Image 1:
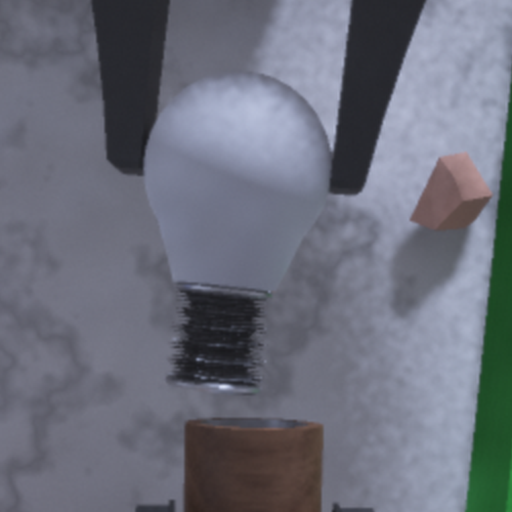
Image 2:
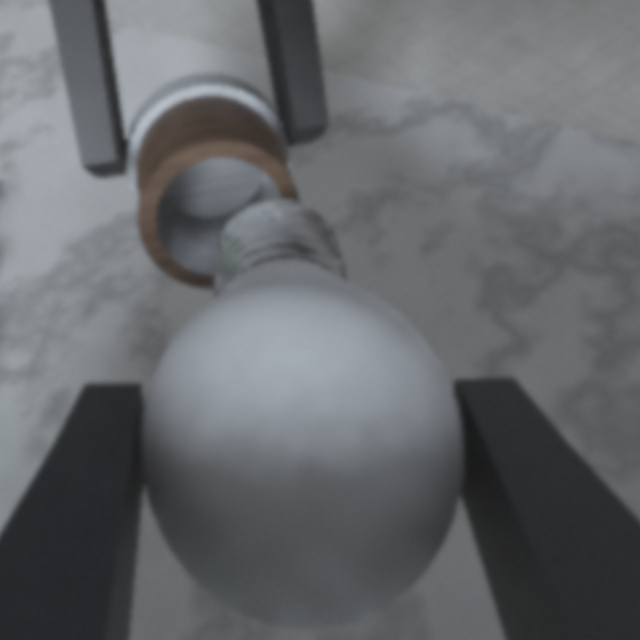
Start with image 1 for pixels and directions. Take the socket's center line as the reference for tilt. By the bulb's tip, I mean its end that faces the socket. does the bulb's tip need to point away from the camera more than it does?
no
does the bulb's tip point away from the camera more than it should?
yes
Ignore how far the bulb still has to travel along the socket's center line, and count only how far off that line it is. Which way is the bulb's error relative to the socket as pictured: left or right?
Left
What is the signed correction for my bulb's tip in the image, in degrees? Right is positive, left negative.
5.3°
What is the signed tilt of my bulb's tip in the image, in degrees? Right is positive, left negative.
-5.3°
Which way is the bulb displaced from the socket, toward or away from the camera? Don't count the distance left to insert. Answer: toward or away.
away
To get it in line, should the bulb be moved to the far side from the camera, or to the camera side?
To the camera side, 3.4 mm.
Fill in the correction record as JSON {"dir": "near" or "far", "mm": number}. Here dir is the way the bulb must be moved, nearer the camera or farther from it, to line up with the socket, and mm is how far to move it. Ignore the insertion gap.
{"dir": "near", "mm": 3.4}
